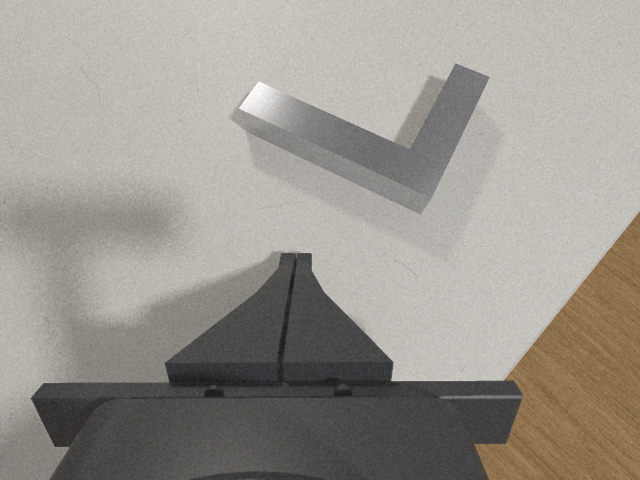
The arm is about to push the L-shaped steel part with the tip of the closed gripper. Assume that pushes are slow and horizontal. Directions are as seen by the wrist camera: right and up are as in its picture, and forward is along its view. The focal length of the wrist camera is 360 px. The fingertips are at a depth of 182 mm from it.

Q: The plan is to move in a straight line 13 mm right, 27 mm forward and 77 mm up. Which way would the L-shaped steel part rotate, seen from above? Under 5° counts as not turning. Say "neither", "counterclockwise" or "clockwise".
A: clockwise

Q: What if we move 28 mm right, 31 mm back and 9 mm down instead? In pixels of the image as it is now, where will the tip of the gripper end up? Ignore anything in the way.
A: [358, 284]
